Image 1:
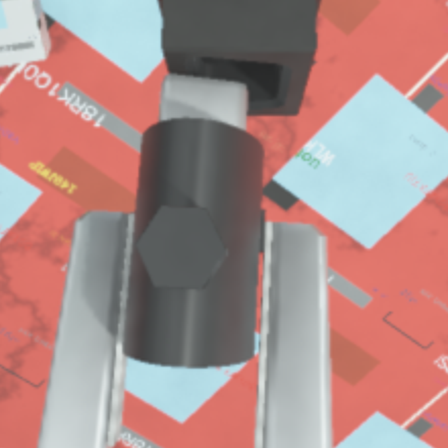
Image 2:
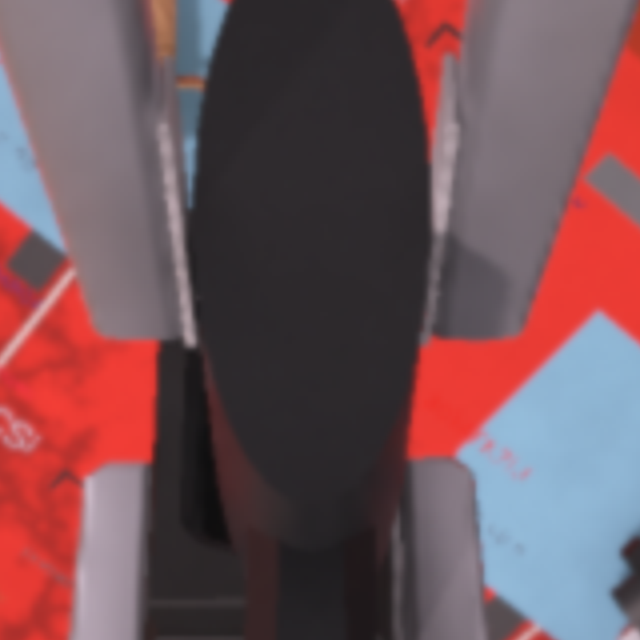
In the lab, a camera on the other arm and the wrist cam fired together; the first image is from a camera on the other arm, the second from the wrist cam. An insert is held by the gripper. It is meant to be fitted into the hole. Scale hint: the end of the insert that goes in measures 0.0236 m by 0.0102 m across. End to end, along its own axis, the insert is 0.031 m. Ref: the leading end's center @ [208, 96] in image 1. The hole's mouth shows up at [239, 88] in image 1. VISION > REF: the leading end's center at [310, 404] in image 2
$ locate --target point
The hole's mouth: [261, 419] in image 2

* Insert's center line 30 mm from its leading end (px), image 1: [191, 343]
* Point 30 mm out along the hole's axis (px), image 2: [224, 229]
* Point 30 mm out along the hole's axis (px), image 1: [238, 336]
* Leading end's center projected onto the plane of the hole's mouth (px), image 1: [208, 89]
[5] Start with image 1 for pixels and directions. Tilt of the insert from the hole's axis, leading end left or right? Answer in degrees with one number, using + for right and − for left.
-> +3
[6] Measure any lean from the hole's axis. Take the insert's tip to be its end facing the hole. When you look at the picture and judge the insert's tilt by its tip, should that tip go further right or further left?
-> The tip should go further left.
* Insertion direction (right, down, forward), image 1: [0.01, -0.94, 0.35]
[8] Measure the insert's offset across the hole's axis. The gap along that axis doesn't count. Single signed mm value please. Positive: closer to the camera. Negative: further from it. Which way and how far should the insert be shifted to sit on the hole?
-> 0.8
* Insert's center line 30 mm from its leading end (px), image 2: [311, 189]
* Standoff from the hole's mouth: 0.9 mm
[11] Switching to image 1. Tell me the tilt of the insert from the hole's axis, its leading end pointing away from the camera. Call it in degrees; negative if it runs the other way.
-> -3
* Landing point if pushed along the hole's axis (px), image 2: [311, 409]
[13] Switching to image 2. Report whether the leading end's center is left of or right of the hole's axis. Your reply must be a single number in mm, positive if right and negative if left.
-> +4.1
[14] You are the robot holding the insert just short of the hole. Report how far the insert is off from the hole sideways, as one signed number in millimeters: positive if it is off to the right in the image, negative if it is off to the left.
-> +4.1 mm
